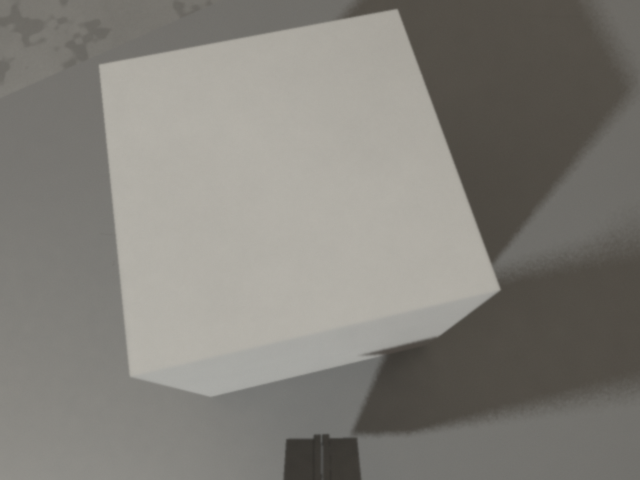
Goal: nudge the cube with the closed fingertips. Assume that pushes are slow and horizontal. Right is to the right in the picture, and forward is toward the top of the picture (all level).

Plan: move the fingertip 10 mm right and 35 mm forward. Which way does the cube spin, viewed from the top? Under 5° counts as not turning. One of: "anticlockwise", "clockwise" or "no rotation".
anticlockwise

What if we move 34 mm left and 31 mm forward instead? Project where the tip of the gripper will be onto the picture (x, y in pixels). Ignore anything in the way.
[178, 329]

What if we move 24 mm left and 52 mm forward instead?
[228, 247]

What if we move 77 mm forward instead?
[321, 157]

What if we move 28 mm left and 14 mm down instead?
[206, 467]
